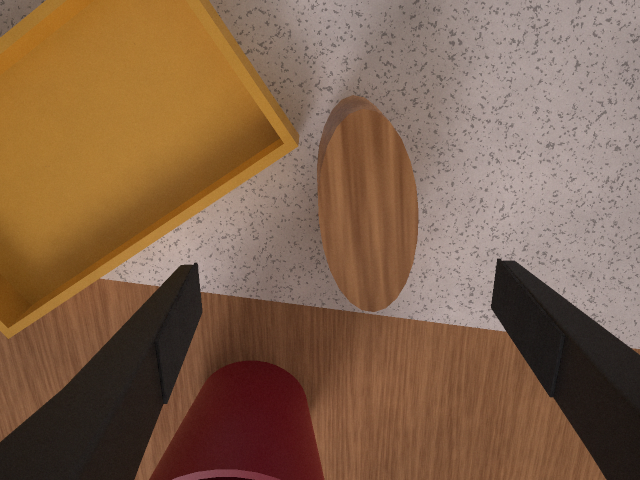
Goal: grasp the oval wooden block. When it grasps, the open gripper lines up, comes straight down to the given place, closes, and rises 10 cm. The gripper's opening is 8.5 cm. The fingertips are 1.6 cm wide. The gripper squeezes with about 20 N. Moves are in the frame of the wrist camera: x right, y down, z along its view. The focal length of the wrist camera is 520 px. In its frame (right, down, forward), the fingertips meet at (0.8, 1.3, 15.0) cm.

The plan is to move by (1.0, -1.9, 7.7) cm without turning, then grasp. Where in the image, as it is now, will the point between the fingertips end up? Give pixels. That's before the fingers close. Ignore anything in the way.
(360, 225)

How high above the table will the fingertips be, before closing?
1.3 cm

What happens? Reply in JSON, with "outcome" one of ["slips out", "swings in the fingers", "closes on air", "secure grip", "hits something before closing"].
{"outcome": "secure grip"}

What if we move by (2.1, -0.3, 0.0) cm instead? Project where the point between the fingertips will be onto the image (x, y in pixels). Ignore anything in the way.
(421, 276)

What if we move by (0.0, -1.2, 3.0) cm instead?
(343, 242)

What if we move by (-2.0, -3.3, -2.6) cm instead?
(271, 157)

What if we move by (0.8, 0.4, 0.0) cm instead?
(376, 297)

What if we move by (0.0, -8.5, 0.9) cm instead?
(346, 5)

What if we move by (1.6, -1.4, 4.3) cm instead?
(385, 237)

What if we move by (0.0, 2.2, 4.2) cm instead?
(341, 333)

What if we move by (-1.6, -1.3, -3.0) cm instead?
(286, 240)
